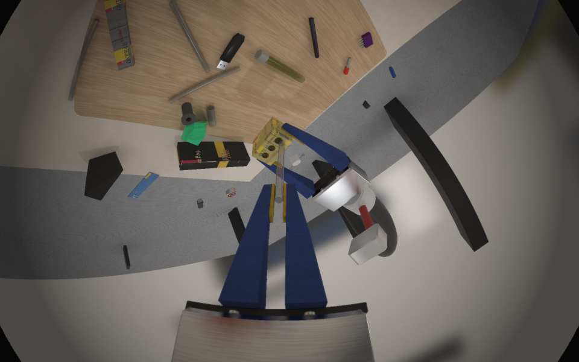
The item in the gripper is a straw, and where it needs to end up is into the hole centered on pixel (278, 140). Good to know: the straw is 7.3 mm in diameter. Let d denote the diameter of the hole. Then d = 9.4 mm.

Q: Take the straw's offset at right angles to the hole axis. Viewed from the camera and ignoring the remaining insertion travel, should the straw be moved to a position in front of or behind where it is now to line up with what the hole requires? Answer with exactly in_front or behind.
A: in_front
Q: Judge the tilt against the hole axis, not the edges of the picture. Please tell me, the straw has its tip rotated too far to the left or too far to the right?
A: Too far to the right.
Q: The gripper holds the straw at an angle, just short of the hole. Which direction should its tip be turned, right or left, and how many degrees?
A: Left, 5 degrees
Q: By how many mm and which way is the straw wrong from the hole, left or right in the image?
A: 4 mm right
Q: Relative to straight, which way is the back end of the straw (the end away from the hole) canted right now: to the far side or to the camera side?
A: Camera side
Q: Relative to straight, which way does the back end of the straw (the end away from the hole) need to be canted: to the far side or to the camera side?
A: Far side
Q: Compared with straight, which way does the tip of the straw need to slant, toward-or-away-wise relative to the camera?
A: Toward the camera
